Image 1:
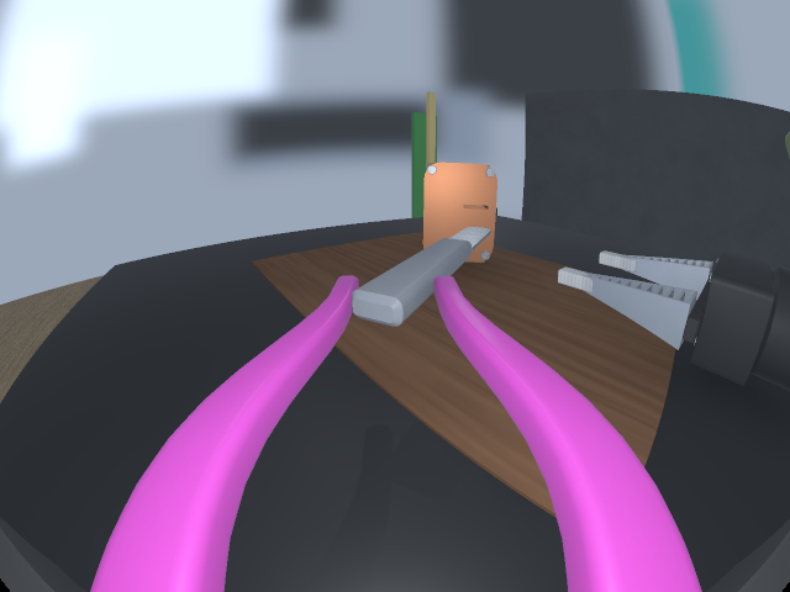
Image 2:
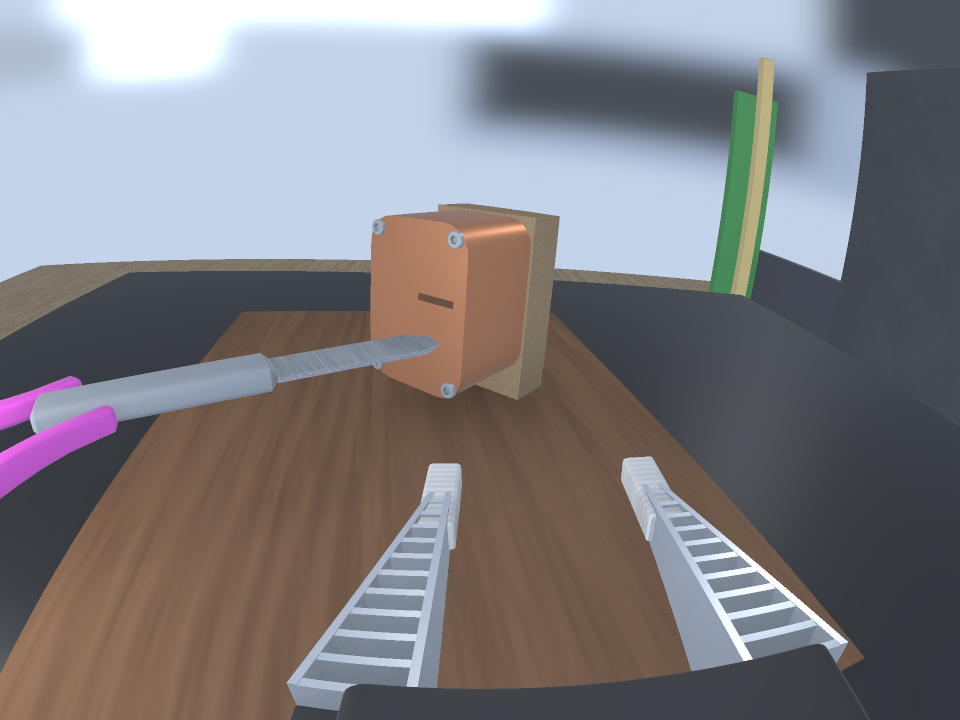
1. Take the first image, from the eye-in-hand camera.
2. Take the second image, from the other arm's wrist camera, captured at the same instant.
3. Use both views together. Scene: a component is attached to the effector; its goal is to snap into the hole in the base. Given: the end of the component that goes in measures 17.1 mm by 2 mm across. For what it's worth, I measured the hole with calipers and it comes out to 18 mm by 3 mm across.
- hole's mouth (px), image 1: (475, 207)
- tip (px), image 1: (481, 228)
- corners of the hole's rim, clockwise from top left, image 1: (463, 204), (488, 205), (488, 209), (463, 208)
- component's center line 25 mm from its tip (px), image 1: (473, 234)
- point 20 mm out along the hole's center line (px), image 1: (479, 210)
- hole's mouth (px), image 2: (435, 300)
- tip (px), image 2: (434, 341)
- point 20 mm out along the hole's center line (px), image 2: (398, 310)
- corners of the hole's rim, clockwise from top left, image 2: (418, 292), (453, 301), (453, 309), (418, 299)
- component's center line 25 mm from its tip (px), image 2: (375, 351)
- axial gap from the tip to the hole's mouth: 4.3 mm
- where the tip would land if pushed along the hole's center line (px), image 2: (441, 338)
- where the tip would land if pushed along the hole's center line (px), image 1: (480, 227)
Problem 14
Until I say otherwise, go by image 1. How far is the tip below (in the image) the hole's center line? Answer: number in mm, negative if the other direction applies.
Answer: 14.5
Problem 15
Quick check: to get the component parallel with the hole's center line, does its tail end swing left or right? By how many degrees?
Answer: 19° right
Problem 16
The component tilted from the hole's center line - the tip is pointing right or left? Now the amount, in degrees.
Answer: 19° right
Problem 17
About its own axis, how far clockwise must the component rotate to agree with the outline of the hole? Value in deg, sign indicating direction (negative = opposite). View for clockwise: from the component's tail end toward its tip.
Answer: 0
